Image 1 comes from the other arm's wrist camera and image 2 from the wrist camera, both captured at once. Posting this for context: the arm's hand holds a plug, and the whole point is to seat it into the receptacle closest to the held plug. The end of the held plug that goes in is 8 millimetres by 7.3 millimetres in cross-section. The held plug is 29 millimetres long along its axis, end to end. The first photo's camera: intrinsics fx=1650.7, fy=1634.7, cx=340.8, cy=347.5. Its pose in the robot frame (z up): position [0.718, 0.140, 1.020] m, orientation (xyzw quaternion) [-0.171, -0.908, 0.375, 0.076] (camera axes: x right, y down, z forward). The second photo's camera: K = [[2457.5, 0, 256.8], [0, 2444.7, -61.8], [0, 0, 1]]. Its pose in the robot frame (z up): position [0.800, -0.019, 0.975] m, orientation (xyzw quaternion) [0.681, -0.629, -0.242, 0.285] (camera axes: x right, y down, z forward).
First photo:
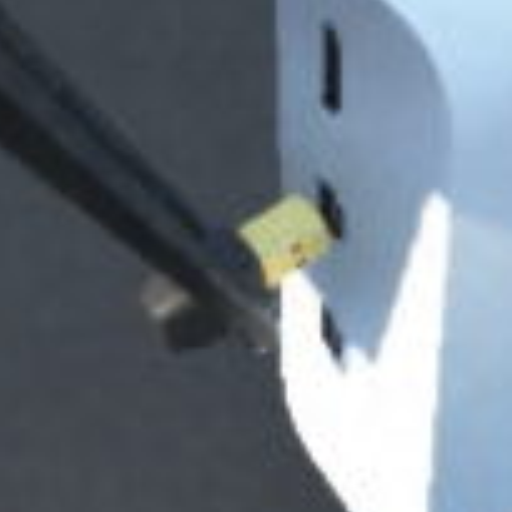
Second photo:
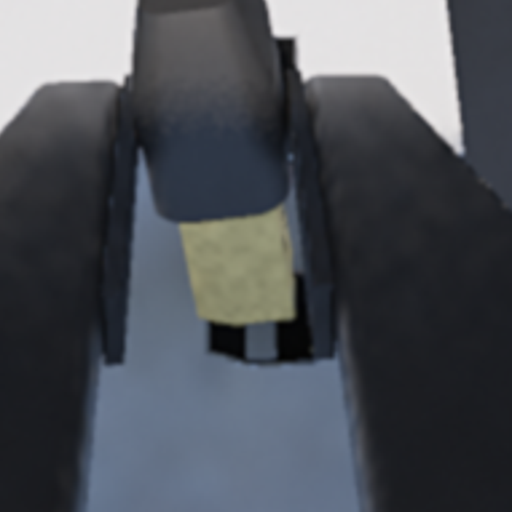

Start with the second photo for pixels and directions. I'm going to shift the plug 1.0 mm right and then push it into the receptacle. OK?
No. Tilt the plug's back end 6.1° right and 12.4° towards the camera, pivoting on its tip. Then make that move, and guide it straight in.
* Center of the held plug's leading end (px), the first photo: (316, 222)
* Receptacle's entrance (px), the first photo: (331, 211)
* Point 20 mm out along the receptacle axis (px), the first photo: (210, 252)
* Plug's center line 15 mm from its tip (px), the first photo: (234, 275)
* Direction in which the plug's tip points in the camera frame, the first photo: [0.81, -0.54, 0.25]
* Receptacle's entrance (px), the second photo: (260, 318)
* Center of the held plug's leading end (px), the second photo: (246, 291)
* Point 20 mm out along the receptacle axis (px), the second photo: (252, 149)
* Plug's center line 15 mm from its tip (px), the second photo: (217, 135)
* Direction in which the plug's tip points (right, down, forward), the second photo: [0.14, 0.84, 0.52]
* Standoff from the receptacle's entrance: 3.0 mm
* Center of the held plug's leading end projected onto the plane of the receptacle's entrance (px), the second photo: (247, 315)
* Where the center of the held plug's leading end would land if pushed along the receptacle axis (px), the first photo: (334, 216)
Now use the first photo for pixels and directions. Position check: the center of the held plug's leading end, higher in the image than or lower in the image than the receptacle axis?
Lower
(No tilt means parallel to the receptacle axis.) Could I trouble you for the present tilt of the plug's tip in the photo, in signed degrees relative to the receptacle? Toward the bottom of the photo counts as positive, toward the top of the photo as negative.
-13.2°
